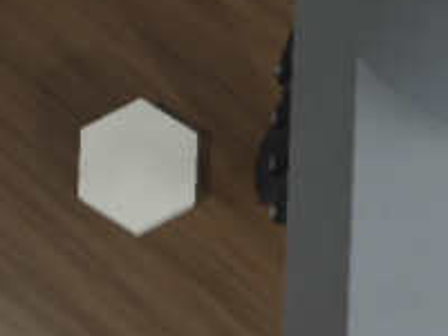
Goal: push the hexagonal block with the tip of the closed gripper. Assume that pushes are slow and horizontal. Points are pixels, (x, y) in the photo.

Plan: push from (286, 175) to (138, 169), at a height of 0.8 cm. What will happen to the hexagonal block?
It slides along with almost no turn.
